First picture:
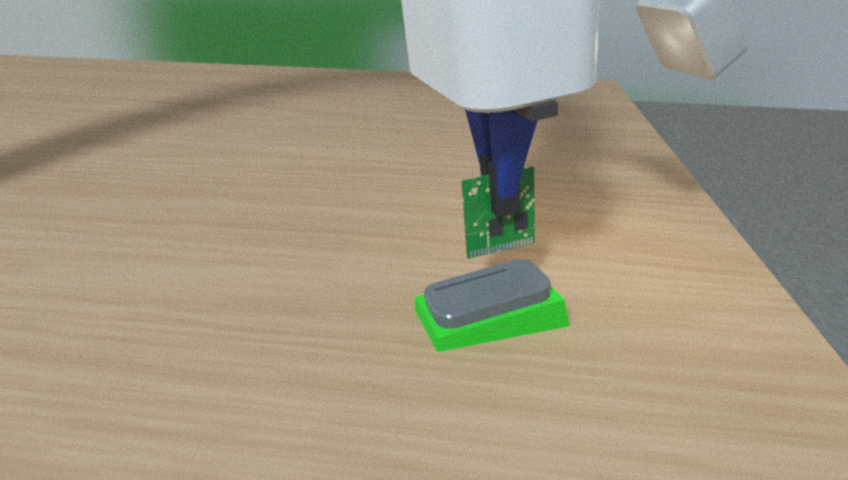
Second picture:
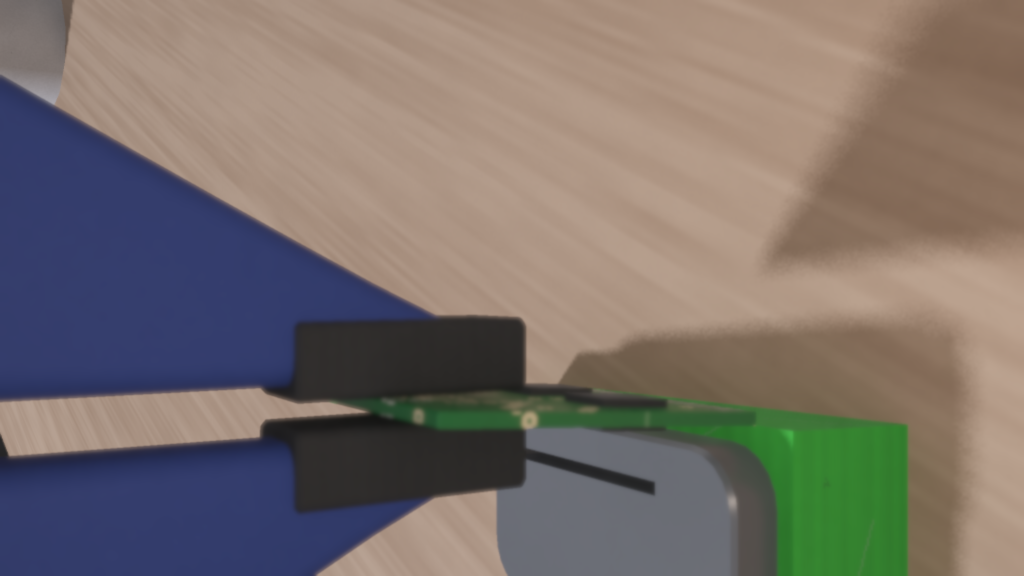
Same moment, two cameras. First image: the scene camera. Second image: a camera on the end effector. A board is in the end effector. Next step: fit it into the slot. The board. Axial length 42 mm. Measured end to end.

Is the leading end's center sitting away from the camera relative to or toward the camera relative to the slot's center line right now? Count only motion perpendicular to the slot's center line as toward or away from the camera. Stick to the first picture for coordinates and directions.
Away
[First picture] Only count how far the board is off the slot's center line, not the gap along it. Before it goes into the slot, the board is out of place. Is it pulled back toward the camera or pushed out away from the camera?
Pushed out
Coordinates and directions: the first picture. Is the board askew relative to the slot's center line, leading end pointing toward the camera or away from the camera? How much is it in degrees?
5° toward
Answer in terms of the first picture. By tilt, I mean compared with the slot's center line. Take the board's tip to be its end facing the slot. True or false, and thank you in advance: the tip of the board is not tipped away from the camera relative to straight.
True
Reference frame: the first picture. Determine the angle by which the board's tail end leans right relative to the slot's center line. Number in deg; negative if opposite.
1
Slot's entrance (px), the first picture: (471, 279)
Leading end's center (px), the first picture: (501, 250)
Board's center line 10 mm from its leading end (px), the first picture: (500, 233)
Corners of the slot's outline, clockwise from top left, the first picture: (433, 289), (505, 268), (507, 270), (435, 291)
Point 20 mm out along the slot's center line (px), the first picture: (467, 245)
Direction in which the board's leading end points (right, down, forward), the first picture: [0.10, 0.90, 0.43]
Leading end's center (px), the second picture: (648, 402)
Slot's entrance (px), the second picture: (575, 467)
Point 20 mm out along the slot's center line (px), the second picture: (460, 480)
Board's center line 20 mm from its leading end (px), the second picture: (523, 401)
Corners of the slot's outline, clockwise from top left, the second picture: (511, 444), (655, 481), (655, 495), (511, 455)
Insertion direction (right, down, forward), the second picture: [0.86, 0.00, 0.51]
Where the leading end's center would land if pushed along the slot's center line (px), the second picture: (669, 401)
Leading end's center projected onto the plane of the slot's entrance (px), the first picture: (501, 256)
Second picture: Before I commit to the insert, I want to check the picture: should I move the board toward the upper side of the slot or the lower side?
Move it toward the lower side in the picture.
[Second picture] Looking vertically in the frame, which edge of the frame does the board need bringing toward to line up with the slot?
The bottom edge
